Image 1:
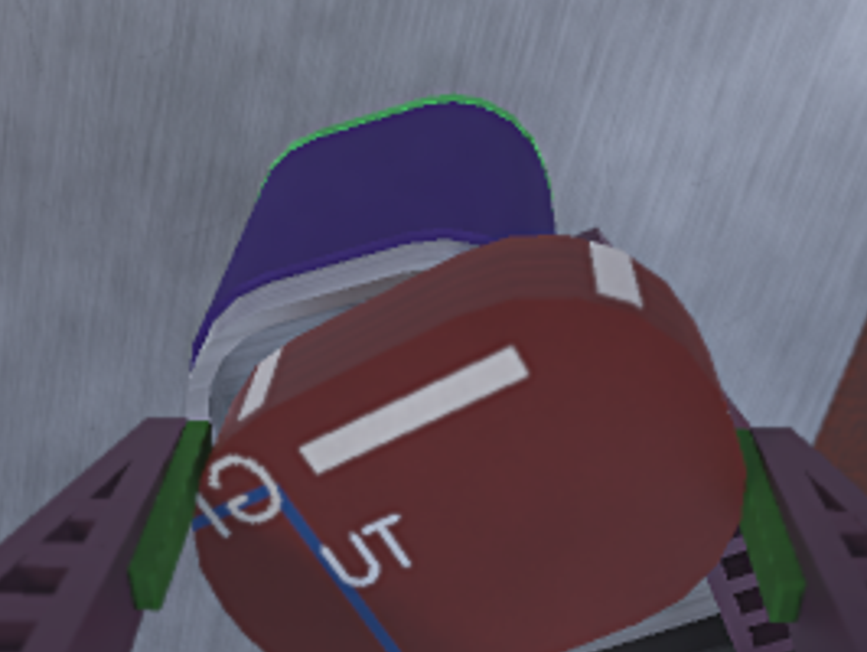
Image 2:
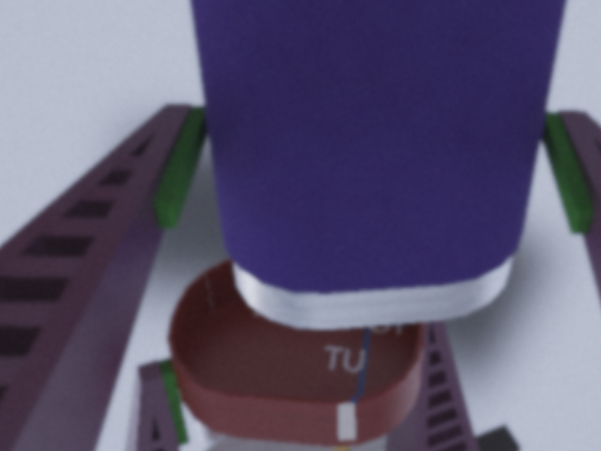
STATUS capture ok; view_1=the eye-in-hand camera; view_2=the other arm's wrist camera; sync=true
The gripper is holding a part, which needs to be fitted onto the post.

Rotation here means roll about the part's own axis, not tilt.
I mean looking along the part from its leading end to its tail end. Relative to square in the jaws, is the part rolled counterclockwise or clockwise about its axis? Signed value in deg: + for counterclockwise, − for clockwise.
-29
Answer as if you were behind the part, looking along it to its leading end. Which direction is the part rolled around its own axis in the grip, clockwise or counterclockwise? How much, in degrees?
counterclockwise, 29°
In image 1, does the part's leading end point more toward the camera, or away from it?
away
